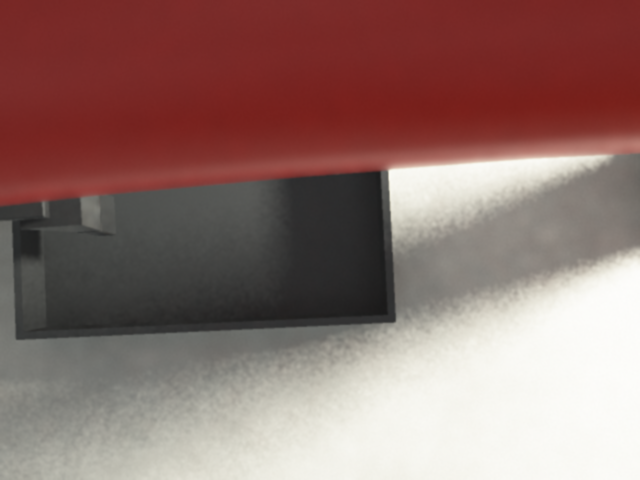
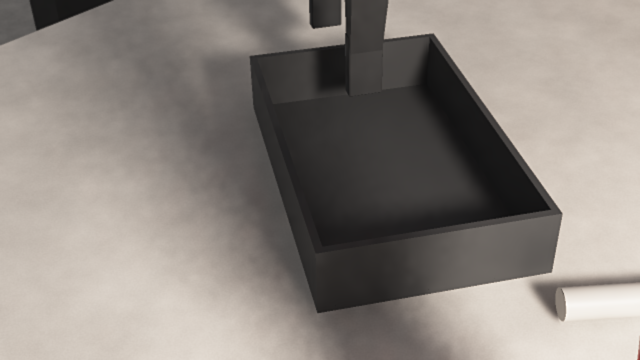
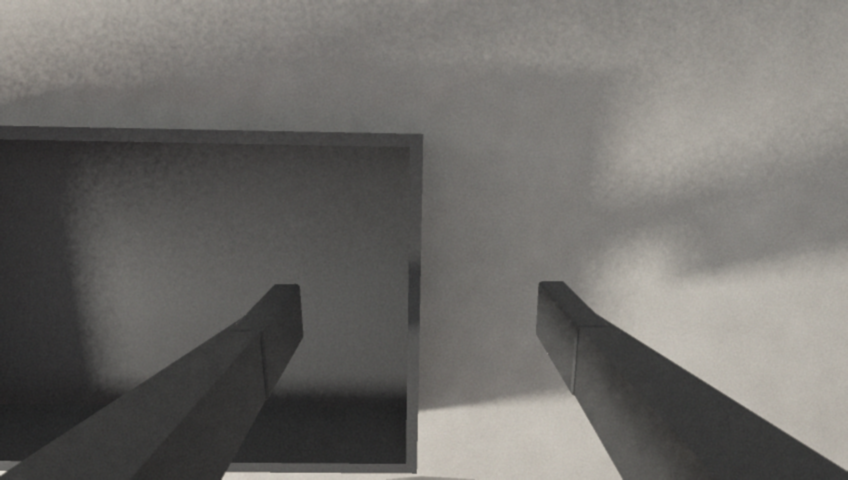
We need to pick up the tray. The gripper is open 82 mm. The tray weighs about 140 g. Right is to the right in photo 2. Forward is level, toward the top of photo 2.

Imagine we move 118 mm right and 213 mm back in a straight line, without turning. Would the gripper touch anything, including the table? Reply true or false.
true
